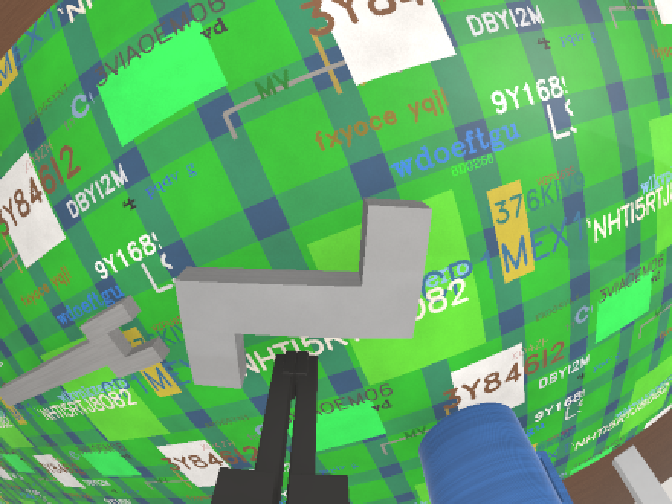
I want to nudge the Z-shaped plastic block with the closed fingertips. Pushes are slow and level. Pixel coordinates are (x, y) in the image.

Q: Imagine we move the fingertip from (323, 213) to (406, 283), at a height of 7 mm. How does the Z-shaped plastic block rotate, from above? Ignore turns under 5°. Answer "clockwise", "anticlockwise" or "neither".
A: clockwise
